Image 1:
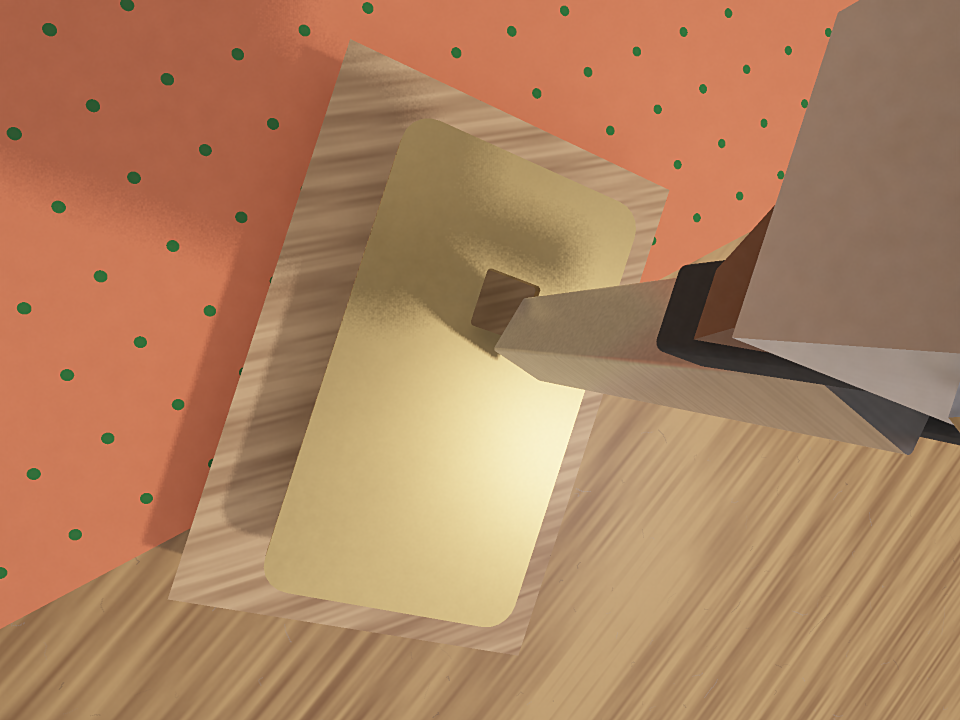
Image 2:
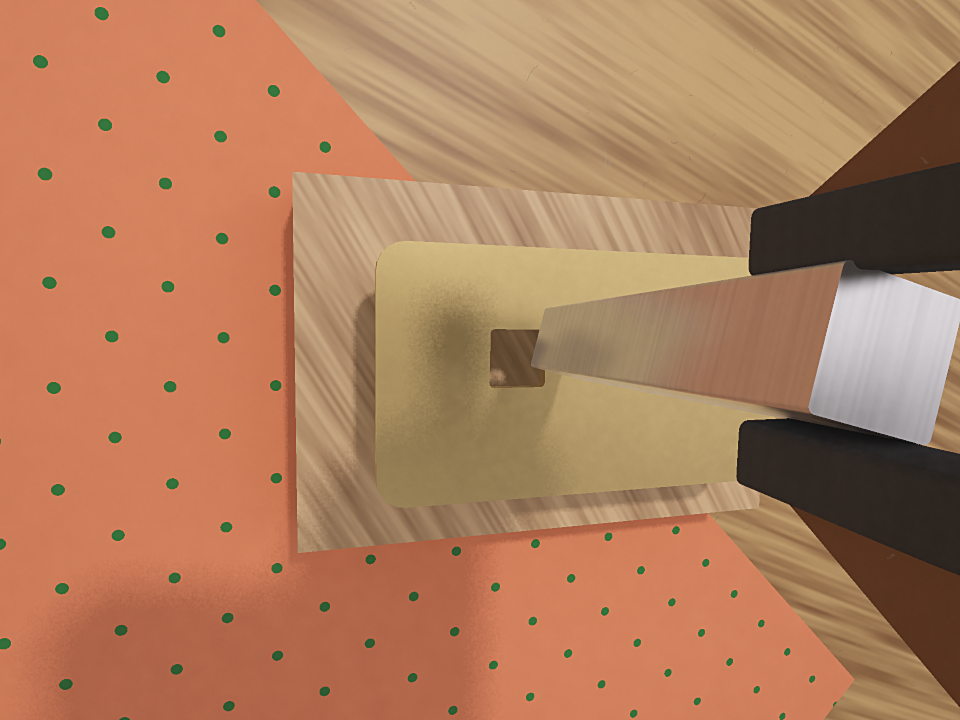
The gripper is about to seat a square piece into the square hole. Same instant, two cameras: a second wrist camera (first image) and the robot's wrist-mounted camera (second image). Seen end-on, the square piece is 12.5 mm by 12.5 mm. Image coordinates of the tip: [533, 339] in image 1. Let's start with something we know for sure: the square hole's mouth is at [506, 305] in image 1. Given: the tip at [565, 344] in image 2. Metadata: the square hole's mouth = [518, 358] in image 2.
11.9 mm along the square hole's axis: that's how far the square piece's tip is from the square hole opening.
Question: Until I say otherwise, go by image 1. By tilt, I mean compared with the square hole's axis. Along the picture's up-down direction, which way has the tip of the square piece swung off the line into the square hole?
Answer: Downward
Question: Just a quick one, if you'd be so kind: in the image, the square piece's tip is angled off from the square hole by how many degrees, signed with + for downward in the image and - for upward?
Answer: +2°
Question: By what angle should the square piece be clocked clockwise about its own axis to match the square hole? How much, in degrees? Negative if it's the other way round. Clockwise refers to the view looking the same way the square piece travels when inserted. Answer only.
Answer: -15
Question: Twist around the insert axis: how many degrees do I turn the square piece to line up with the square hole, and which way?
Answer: 15°, counterclockwise
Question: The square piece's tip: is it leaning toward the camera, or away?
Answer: toward
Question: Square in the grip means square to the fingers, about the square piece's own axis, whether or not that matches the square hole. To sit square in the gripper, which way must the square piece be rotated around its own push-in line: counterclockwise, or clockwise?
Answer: It must be rotated counterclockwise, by 15 degrees.
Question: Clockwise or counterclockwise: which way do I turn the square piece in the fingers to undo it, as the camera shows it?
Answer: counterclockwise
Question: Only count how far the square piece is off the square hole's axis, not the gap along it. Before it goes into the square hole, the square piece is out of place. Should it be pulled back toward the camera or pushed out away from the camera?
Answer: Pulled back
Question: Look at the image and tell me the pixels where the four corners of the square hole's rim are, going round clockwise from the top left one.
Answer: [488, 267], [541, 287], [523, 342], [469, 324]
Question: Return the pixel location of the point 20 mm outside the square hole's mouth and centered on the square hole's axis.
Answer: [540, 304]
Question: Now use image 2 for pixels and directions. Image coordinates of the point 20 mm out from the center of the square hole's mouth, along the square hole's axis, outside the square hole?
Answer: [553, 367]
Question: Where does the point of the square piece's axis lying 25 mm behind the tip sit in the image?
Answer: [623, 346]
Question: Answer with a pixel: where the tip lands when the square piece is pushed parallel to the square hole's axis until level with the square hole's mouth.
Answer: [543, 341]
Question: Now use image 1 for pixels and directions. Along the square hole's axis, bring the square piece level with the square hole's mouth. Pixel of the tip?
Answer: [513, 337]
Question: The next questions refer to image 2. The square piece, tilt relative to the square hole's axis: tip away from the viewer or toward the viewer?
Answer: Away
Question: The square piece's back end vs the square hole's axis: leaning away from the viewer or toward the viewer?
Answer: Toward
